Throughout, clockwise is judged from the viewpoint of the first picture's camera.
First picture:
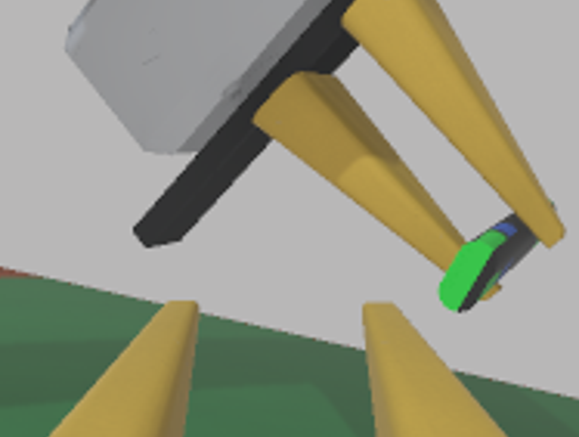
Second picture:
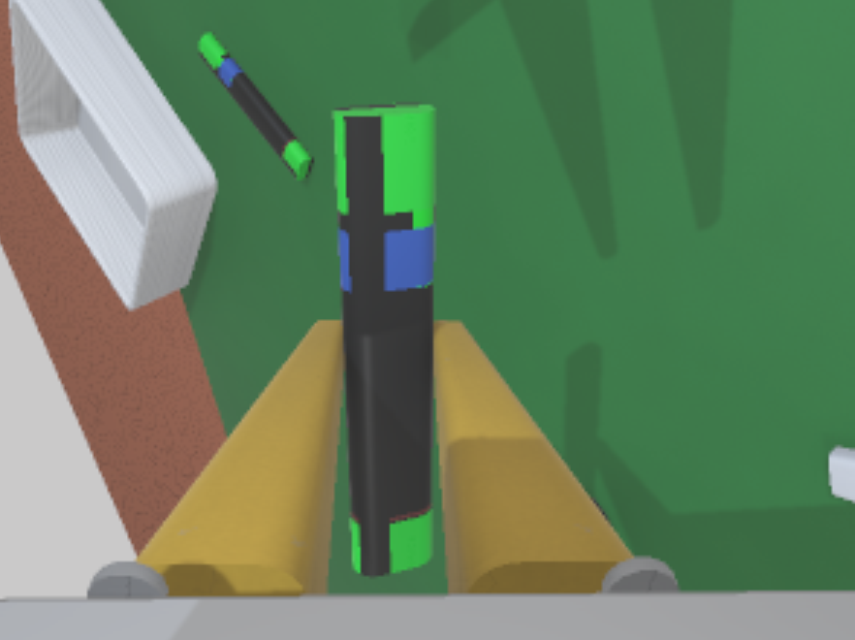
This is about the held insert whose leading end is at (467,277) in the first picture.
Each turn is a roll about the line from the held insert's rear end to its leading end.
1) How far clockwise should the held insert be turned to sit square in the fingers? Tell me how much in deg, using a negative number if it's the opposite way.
18
